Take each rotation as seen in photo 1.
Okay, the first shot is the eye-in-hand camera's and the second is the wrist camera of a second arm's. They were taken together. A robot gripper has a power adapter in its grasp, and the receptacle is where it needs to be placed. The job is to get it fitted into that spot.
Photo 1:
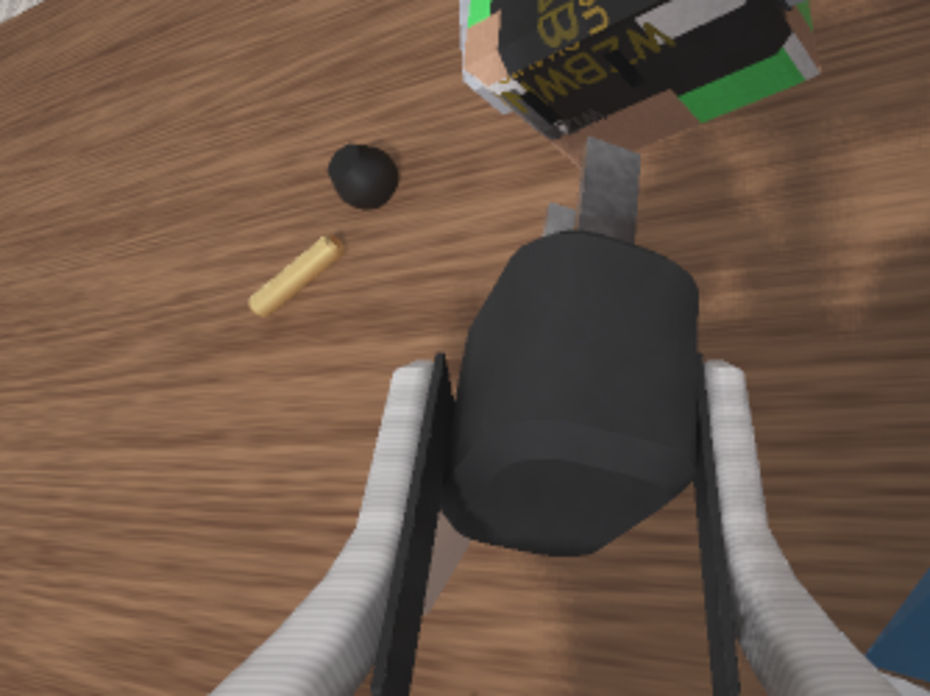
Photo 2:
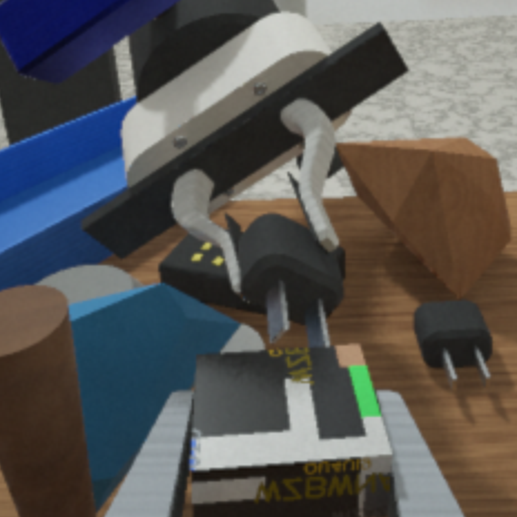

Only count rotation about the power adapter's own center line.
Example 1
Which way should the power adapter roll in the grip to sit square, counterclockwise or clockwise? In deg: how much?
23° counterclockwise
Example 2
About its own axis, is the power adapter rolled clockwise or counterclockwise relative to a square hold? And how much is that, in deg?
23° clockwise
